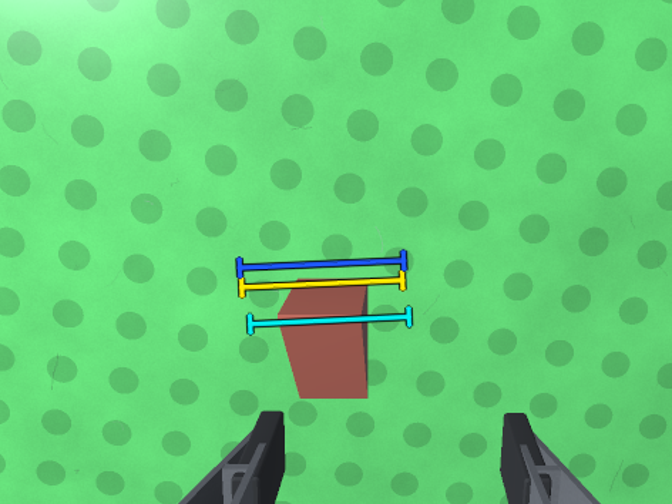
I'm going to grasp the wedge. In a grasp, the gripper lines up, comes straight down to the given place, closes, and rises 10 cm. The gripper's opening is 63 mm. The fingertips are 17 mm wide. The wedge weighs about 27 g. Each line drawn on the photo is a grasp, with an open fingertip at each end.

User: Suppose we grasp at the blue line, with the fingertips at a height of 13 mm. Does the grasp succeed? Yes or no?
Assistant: No
